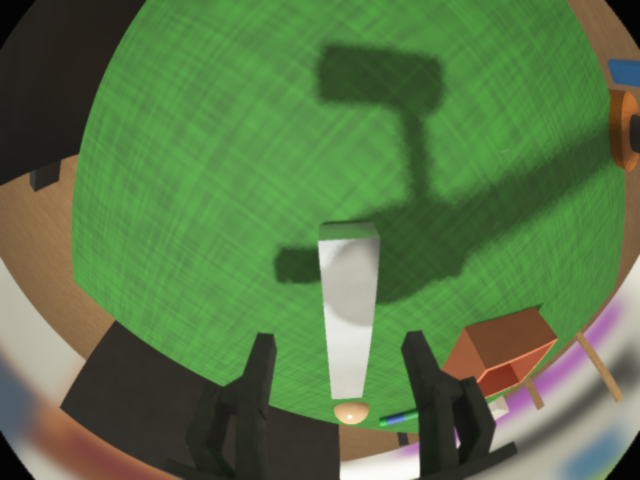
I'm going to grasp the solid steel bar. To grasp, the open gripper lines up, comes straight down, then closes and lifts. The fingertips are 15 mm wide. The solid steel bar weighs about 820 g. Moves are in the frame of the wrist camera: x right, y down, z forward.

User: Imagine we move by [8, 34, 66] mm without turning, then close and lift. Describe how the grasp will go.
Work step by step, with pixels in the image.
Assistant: Open fingertips: [303, 345] and [382, 344]
Their height above the table: 7 mm
Way in: clear.
The fingers overlap it by 12 mm from their tips.
Width at the pads: 31 mm
Once gripped, the pads press on it head-on.
Weight: about 820 g
Center of mass: [347, 340], 11 mm horizontally from the middle of where it's gripped
The pads can hold that.
Answer: It's held firmly, and lifts cleanly.

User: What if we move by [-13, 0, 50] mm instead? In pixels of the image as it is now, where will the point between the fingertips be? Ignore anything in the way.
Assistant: [315, 313]

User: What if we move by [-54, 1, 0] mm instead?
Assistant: [233, 341]
